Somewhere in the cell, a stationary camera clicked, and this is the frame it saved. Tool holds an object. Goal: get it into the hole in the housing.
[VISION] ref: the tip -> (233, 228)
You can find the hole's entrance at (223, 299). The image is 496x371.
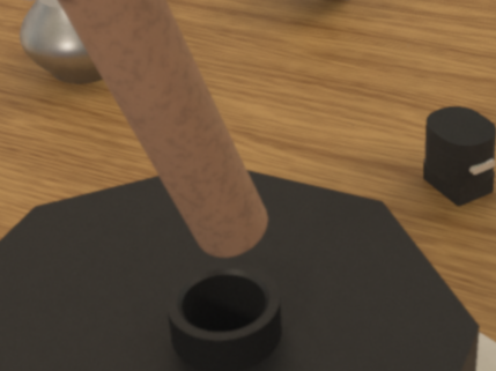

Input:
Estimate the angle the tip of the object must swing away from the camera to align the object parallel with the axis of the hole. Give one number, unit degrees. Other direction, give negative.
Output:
-15
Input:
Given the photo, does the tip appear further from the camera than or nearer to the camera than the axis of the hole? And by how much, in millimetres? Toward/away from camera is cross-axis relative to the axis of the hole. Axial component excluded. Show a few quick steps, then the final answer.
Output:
Tip at (233, 228), hole at (223, 299)
Gap along the axis ≈ 24.6 mm
Pushed straight in, it lands at (240, 309)
Its miss has a component of 11.3 px nearer to the camera
Scale that way ≈ 2.84 px/mm
Offset = 11.3 / 2.84 = 4.0 mm
=> Nearer, 4.0 mm
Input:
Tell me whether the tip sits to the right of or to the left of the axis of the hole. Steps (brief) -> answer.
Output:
Tip at (233, 228), hole at (223, 299)
Gap along the axis ≈ 24.6 mm
Pushed straight in, it lands at (240, 309)
Its miss has a component of 15.9 px to the right
Scale that way ≈ 4.14 px/mm
Offset = 15.9 / 4.14 = 3.8 mm
=> Right
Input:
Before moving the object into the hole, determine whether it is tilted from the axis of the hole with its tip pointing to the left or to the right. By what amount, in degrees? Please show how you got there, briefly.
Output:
Tip at (233, 228)
50 mm back along its center line: (157, 84)
If it were straight, that would be at (216, 34)
The difference has a component of 62.2 px to the left
At about 5.06 px/mm, that's 62.2 / 5.06 = 12.3 mm
Its back end leans asin(12.3 / 50) = 14° that way, so its tip points to the right
=> Right, 14°
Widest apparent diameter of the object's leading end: 62 px
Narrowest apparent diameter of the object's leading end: 48 px
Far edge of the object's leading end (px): (228, 205)
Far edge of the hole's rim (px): (221, 271)
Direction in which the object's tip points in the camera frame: [0.27, 0.64, 0.72]
